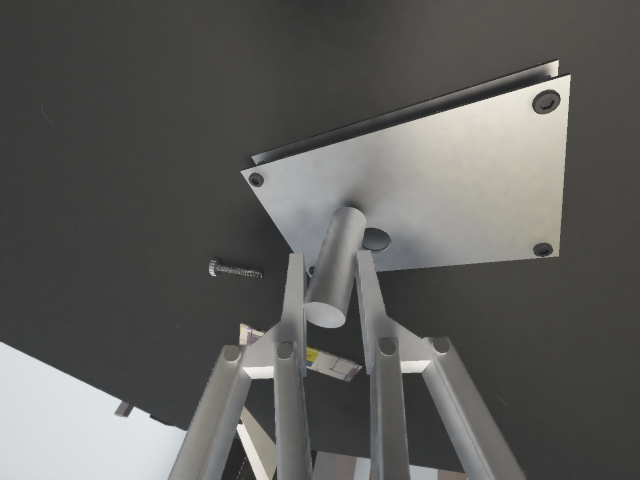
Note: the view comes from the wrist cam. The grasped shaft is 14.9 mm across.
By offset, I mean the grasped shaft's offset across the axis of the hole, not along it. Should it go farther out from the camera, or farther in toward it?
Farther out from the camera, 14.2 mm.
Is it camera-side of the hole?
Yes.
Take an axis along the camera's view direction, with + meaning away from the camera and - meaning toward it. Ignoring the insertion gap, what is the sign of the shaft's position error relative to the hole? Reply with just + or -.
-
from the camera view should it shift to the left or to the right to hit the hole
to the right
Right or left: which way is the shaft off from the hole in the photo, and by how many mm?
Left, 12.4 mm
